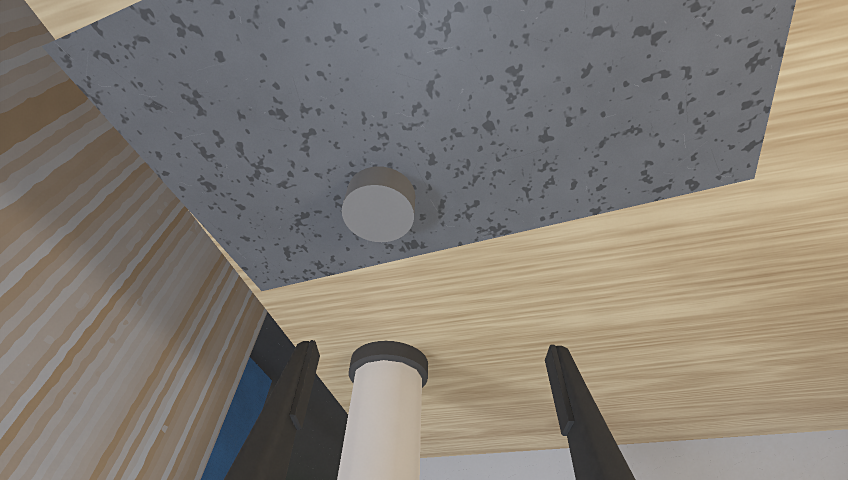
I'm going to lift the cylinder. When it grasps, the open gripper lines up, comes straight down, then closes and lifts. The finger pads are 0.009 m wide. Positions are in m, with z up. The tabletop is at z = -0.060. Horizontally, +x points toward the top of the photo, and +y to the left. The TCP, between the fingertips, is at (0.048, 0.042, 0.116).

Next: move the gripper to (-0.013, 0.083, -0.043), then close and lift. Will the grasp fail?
No.
